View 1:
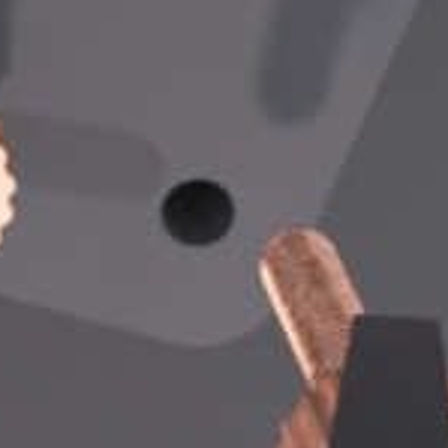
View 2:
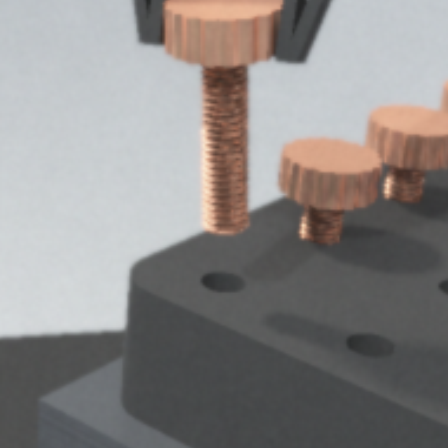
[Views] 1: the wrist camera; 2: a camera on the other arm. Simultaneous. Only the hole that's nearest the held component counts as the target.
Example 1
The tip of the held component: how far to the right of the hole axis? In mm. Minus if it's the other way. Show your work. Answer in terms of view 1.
Tip at [296, 258], hole at [198, 213]
Gap along the axis ≈ 14.7 mm
Pushed straight in, it lands at [271, 199]
Its miss has a component of 74.1 px right
Scale that way ≈ 8.96 px/mm
Offset = 74.1 / 8.96 = 8.3 mm
Answer: 8.3
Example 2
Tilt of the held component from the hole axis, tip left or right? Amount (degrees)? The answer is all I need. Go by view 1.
left, 2°
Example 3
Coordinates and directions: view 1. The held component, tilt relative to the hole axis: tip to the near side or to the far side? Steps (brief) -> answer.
If it were straight, the held component would be seen about 29° from end-on
It's seen about 35° from end-on
Its tail end leans 35 - 29 = 6° to the far side, so its tip points to the near side
Answer: near side
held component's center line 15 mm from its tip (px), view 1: [332, 339]
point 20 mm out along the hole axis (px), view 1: [224, 297]
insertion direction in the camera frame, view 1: [-0.27, -0.56, 0.78]
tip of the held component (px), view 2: [225, 225]
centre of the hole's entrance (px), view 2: [223, 282]
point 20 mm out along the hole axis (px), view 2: [234, 179]
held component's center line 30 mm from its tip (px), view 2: [224, 55]
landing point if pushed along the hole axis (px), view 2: [217, 302]
